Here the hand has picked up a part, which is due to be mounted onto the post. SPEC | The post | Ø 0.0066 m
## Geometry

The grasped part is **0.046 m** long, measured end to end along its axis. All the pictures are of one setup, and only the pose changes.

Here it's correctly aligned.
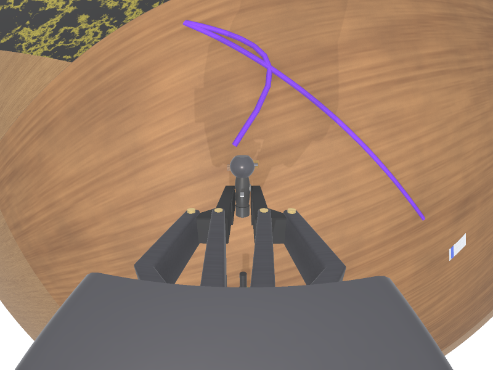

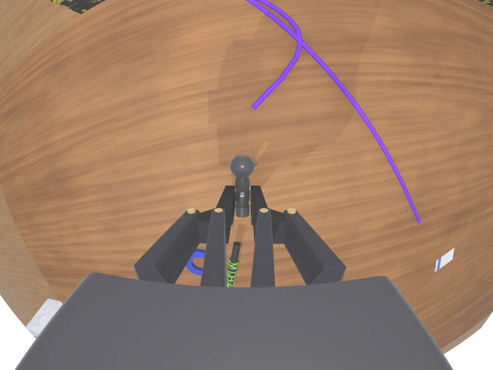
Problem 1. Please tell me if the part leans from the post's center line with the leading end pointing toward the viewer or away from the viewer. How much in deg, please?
Toward, 2°
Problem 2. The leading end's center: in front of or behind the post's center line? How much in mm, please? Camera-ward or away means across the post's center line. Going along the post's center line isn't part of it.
In front, 4 mm

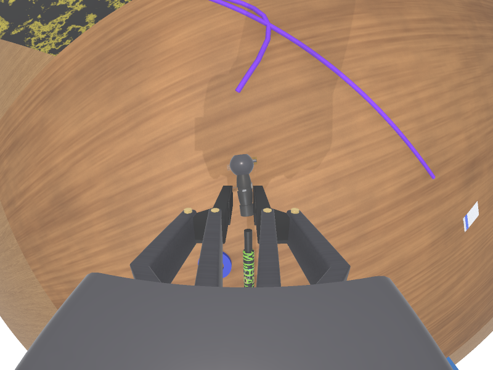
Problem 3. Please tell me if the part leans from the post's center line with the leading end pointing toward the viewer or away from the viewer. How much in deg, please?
Toward, 7°
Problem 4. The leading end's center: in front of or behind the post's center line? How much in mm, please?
In front, 3 mm

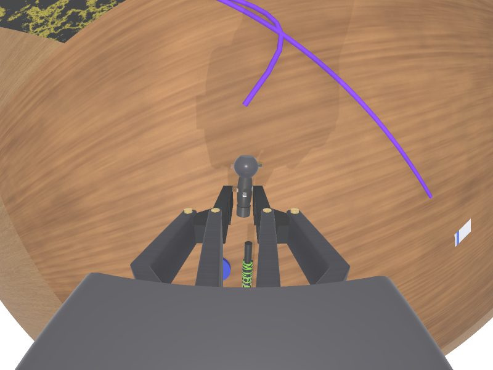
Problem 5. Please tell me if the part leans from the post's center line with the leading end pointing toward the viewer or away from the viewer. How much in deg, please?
0°
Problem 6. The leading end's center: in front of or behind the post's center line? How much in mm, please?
In front, 3 mm
